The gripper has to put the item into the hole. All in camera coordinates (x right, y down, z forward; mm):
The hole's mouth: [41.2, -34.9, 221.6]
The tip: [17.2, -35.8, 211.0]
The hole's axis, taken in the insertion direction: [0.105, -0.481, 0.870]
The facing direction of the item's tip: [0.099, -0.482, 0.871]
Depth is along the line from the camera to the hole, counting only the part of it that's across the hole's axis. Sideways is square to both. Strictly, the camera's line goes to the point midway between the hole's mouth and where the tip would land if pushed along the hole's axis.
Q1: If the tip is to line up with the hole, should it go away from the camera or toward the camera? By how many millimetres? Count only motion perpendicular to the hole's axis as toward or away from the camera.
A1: Away, 8.2 mm
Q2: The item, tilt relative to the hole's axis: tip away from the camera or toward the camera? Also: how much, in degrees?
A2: 0°
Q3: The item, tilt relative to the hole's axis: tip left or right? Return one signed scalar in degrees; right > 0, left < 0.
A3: 0
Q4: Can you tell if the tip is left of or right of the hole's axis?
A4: Left
